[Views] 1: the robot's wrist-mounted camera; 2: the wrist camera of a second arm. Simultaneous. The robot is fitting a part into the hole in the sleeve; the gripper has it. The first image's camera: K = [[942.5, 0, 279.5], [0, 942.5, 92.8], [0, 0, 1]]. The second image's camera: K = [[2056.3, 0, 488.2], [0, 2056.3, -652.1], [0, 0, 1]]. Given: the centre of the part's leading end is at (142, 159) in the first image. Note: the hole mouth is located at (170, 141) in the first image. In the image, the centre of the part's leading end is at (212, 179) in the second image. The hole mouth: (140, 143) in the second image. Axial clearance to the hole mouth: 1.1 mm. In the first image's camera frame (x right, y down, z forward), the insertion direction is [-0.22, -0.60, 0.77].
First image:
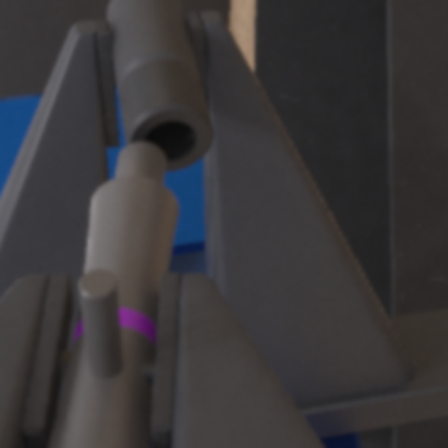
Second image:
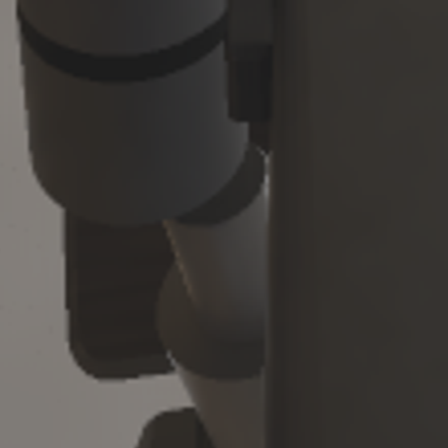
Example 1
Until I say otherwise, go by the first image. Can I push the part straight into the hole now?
Not yet. Swing the part's tail end 11° right, pivoting on its tip. Shift the part 3 mm right and 1 mm toward the camera. Then push it straight in.
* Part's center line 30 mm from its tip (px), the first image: (102, 433)
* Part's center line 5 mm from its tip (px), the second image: (240, 262)
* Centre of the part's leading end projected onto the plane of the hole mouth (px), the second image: (212, 160)
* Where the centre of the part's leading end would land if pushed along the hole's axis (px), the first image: (141, 152)
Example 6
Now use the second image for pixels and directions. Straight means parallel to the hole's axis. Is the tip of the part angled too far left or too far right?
Too far left
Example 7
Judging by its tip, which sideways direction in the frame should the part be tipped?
Right
